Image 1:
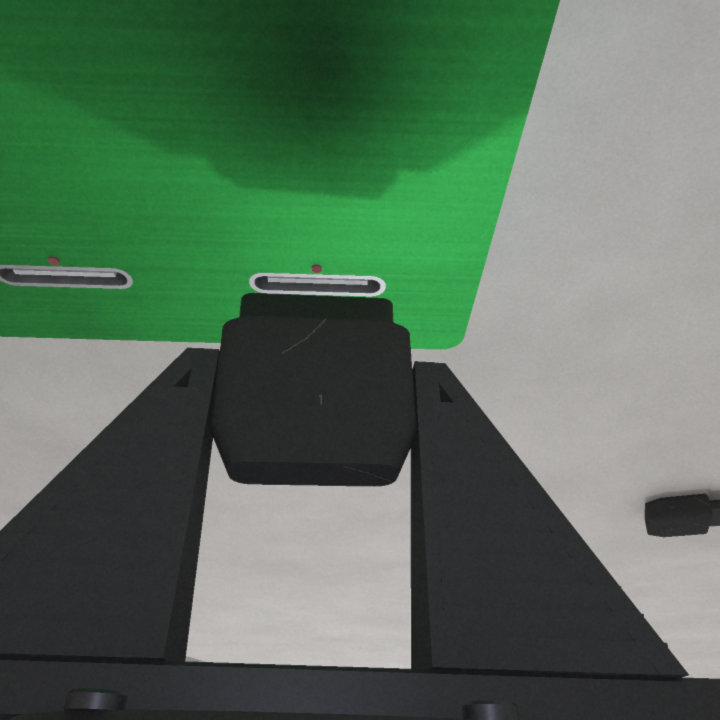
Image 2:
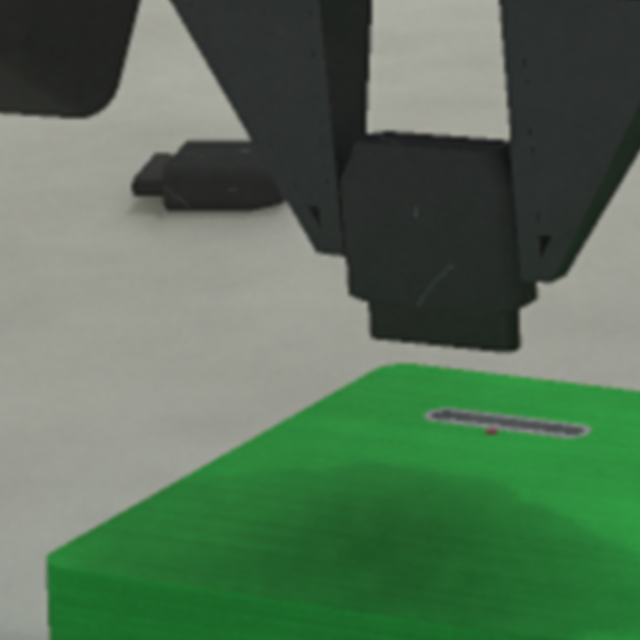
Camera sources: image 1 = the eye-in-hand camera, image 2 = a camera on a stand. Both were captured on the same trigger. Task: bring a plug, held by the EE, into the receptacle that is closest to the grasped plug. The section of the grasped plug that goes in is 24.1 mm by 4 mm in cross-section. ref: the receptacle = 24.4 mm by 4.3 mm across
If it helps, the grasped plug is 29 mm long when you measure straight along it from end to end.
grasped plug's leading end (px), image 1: (317, 302)
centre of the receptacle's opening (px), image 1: (317, 284)
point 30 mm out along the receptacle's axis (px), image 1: (308, 424)
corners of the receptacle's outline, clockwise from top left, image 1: (254, 275), (380, 279), (379, 293), (256, 289)
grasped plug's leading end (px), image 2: (445, 343)
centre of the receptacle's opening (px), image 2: (507, 423)
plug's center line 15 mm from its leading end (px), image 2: (439, 240)
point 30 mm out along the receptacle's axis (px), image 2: (504, 224)
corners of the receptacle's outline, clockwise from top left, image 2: (427, 418), (440, 409), (587, 428), (575, 436)
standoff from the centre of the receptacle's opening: 16.6 mm
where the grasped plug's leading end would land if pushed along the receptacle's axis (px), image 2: (447, 455)
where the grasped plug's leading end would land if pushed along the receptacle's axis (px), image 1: (322, 225)
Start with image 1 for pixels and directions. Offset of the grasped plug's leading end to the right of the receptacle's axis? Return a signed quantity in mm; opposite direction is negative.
0.2
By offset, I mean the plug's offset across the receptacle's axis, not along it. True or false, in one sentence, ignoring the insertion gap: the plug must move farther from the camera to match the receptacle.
True, it must move farther from the camera.
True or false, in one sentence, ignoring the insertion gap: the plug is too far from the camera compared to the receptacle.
False, it is not too far from the camera.
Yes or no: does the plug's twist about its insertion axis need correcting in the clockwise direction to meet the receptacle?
No
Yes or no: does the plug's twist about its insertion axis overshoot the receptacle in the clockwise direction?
Yes
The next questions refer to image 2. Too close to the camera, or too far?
Too close.
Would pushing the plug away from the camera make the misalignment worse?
No
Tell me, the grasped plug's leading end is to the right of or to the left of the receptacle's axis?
left
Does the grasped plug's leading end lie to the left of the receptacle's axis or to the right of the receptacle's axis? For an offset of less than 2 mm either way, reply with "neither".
left
